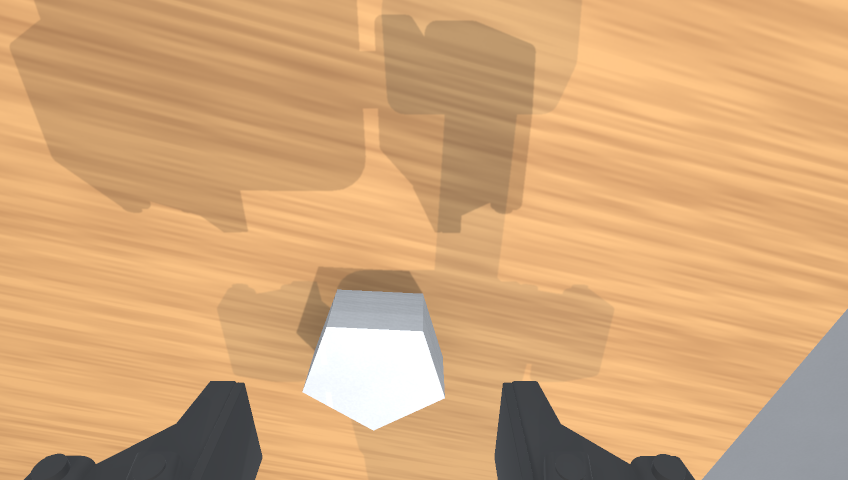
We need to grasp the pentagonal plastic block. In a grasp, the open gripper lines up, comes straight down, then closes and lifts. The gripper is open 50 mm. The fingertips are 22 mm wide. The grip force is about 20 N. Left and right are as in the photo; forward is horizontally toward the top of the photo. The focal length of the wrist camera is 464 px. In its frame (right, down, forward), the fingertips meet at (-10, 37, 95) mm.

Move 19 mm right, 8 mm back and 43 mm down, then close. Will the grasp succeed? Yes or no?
No

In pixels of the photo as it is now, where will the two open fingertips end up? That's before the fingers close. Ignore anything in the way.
(370, 319) and (539, 320)
